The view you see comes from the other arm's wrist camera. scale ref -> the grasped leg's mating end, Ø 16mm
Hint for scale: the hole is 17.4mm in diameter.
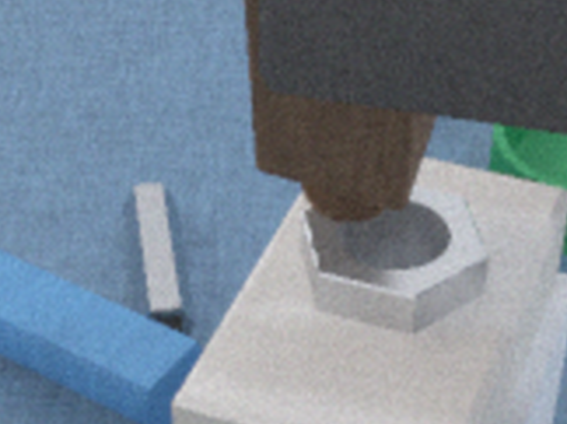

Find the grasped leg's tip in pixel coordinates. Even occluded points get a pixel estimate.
(349, 179)
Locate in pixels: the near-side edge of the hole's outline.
(392, 269)
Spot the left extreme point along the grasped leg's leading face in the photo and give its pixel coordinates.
(303, 177)
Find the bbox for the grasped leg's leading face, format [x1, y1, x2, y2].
[303, 139, 396, 221]
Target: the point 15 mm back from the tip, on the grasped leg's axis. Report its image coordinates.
(351, 132)
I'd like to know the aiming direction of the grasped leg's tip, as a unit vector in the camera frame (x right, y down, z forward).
[0.06, 0.38, 0.92]
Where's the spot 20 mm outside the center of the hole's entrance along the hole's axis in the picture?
(401, 125)
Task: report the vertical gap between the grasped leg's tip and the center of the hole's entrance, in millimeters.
3 mm
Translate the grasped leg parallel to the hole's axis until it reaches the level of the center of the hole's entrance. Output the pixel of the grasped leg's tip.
(349, 196)
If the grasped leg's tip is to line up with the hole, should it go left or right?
Right
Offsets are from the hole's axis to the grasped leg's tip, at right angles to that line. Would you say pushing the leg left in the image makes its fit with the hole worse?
Yes
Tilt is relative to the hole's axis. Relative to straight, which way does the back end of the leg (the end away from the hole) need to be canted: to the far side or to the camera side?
Far side
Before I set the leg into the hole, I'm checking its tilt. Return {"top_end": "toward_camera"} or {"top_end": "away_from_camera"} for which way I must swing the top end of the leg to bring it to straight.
{"top_end": "away_from_camera"}
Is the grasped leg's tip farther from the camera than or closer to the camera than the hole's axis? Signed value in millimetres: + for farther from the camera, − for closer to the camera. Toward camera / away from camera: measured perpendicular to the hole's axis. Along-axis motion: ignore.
9
